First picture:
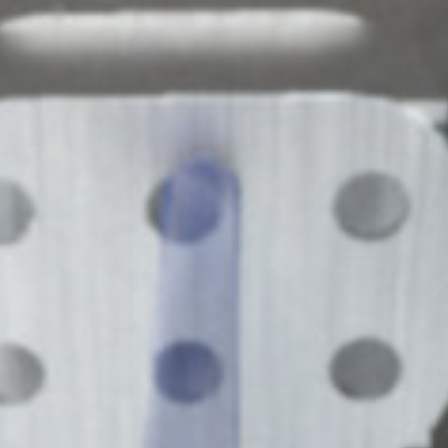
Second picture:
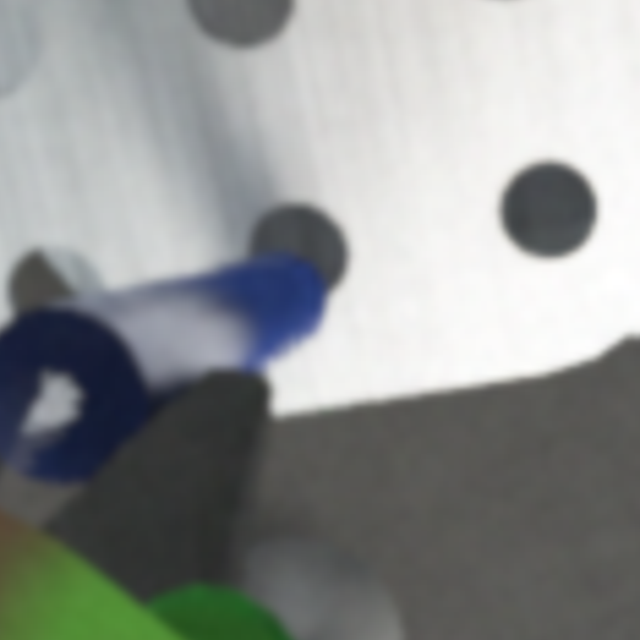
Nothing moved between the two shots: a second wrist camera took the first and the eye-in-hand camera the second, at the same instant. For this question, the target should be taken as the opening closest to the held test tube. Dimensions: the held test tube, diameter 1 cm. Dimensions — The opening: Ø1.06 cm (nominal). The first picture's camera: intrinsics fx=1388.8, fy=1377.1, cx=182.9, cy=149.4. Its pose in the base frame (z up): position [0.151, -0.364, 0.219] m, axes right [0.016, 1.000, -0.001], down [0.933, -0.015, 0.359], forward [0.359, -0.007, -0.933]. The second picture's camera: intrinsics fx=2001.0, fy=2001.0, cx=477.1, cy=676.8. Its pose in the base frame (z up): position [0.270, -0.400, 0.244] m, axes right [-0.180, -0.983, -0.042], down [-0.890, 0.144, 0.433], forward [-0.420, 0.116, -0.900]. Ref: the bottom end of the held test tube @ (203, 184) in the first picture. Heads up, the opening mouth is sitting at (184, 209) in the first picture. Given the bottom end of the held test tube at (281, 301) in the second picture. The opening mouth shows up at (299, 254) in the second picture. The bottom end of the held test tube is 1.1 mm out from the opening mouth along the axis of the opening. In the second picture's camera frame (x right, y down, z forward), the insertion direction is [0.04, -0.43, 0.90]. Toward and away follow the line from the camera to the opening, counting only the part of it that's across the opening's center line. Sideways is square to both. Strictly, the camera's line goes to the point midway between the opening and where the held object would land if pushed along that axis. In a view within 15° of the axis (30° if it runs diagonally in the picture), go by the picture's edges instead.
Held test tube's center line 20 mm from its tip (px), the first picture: (198, 275)
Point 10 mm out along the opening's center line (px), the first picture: (184, 240)
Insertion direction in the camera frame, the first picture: [0.00, -0.36, 0.93]
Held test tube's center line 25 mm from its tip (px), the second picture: (244, 317)
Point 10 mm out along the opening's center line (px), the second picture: (286, 279)
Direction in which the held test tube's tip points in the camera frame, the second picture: [0.04, -0.24, 0.97]
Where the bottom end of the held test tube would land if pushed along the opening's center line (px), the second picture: (282, 299)
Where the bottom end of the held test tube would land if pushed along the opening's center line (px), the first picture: (203, 181)
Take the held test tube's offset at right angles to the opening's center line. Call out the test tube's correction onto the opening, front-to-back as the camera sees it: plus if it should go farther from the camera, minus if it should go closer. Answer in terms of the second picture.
-5 mm
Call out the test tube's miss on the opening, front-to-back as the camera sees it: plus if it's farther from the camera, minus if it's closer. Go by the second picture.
+5 mm
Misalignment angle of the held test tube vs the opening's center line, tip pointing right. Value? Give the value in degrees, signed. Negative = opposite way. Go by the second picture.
5
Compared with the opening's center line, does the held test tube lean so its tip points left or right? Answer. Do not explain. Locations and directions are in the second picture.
Right
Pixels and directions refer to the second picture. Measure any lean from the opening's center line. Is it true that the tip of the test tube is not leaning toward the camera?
Yes
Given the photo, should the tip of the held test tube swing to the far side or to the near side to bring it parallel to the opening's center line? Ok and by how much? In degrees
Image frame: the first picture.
12 degrees to the far side
